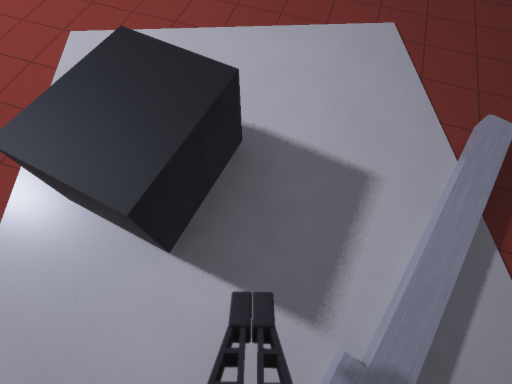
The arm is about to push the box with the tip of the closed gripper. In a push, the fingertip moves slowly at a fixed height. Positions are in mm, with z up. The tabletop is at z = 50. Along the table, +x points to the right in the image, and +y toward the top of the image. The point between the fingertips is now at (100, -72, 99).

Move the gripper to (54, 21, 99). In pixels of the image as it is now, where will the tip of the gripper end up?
(168, 115)

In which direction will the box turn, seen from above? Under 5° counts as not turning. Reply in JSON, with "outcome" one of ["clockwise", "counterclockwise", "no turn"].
{"outcome": "counterclockwise"}

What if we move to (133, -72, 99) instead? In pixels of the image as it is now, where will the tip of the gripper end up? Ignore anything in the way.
(334, 298)

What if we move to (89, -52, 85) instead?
(230, 256)

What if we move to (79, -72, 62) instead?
(211, 306)

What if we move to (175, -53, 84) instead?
(410, 258)

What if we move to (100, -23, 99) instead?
(253, 187)

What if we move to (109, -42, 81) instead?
(269, 238)
